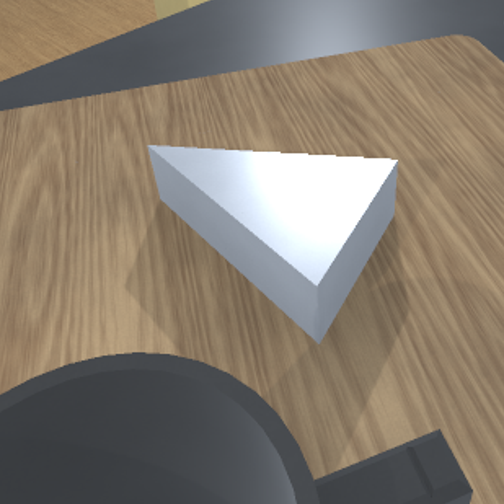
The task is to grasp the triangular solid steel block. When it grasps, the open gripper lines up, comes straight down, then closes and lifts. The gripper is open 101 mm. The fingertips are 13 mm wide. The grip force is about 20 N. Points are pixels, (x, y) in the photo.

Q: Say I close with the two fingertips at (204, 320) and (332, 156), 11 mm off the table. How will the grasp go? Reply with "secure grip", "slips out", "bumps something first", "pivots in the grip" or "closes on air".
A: secure grip
